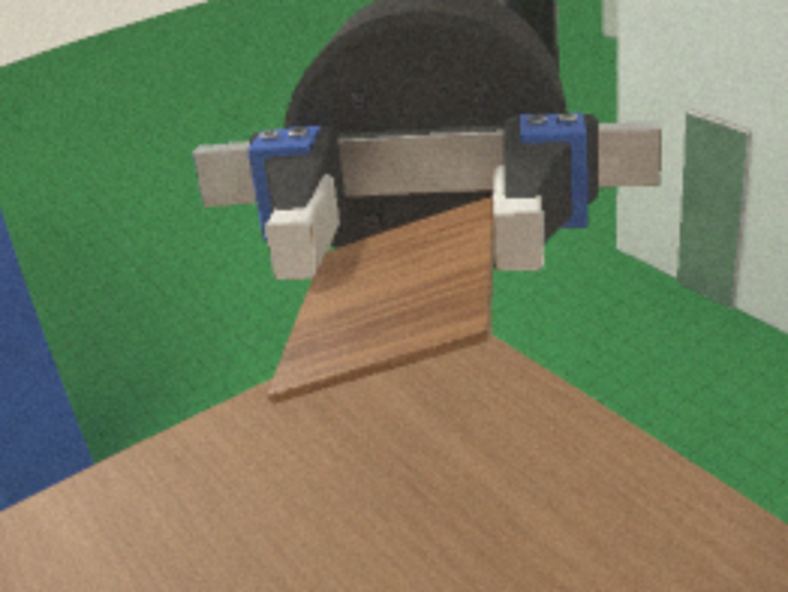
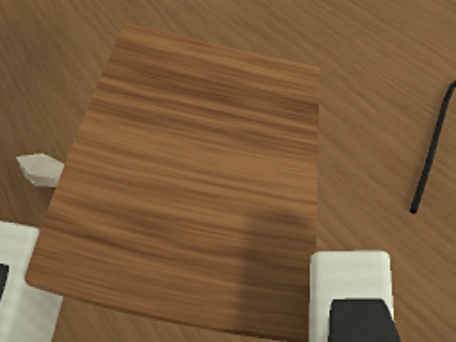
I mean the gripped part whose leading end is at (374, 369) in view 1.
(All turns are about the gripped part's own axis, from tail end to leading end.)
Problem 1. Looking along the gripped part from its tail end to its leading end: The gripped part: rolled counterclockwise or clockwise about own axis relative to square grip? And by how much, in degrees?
clockwise, 17 degrees

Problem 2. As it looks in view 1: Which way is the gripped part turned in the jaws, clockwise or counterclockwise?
counterclockwise

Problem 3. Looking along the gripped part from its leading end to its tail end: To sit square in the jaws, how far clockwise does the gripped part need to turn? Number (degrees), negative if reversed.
+17

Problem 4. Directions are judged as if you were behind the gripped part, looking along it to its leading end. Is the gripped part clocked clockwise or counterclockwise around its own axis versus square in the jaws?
clockwise
